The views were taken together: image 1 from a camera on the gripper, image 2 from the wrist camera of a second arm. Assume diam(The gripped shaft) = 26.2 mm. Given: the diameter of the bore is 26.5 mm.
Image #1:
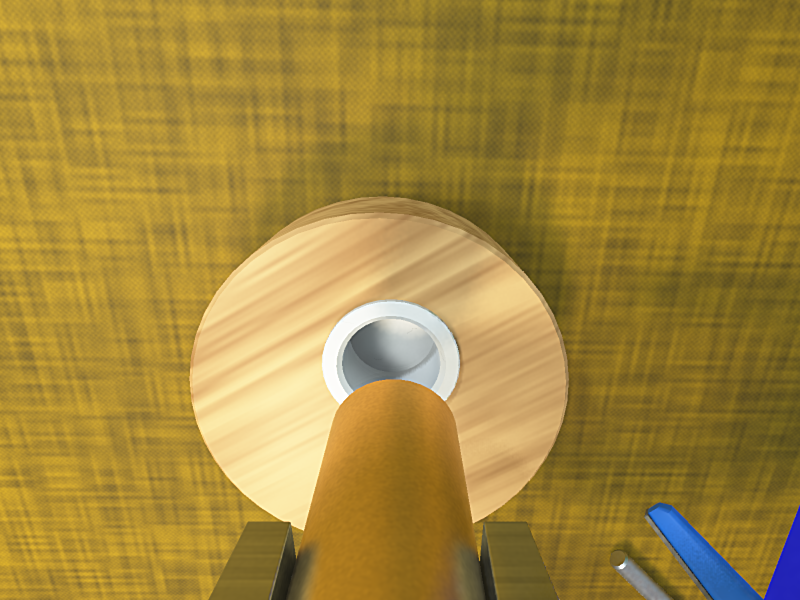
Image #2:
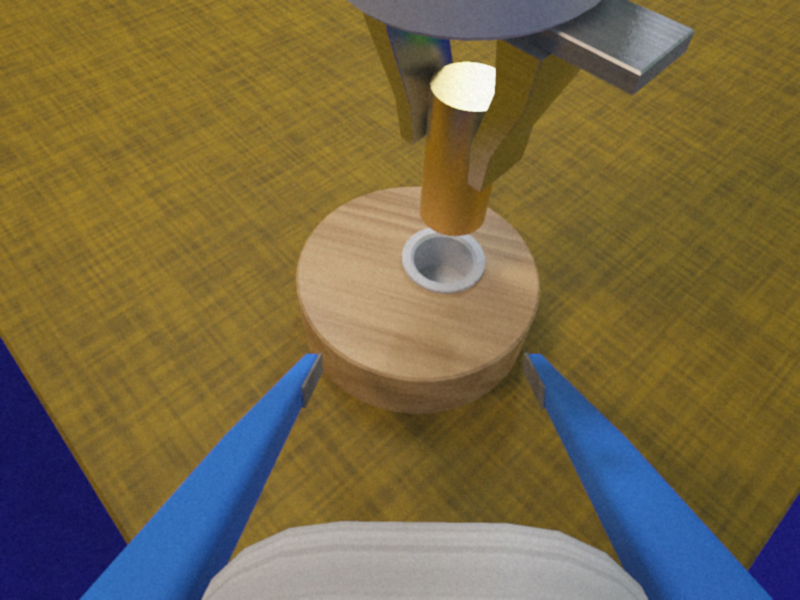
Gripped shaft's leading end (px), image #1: [394, 435]
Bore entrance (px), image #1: [391, 366]
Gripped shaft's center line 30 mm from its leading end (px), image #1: [388, 555]
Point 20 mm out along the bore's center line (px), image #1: [390, 408]
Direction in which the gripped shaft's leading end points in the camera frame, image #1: [0.00, -0.32, 0.95]
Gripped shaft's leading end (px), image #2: [452, 211]
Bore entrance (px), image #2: [443, 257]
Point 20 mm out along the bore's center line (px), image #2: [448, 226]
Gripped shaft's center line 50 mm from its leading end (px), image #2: [469, 101]
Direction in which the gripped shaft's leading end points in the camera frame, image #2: [-0.04, 0.59, 0.81]
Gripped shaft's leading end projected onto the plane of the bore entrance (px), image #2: [444, 259]
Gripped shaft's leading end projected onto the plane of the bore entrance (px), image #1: [394, 368]
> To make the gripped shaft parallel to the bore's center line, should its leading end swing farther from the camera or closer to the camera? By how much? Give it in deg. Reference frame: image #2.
Farther, 1.3°
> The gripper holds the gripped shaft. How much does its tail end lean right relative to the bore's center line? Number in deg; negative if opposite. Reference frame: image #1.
-1.1
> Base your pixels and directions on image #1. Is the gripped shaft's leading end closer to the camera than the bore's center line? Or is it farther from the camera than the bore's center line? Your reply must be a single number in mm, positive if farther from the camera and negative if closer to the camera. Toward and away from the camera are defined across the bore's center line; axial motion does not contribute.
+0.3
